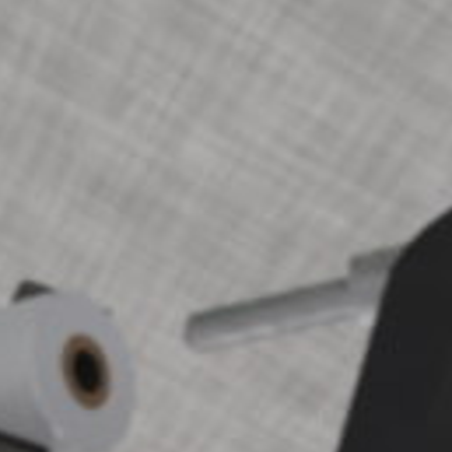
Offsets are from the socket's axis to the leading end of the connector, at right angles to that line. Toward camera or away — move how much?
1.3 mm toward the camera.
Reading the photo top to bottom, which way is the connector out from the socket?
Toward the top
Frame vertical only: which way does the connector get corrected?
Toward the bottom
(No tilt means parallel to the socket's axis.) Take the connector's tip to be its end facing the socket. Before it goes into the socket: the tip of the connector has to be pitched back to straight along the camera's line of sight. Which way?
Away from the lens
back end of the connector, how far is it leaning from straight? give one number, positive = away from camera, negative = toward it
+5.4°
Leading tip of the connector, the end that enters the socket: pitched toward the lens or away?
Toward the lens
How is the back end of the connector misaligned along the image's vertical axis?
Tilted down
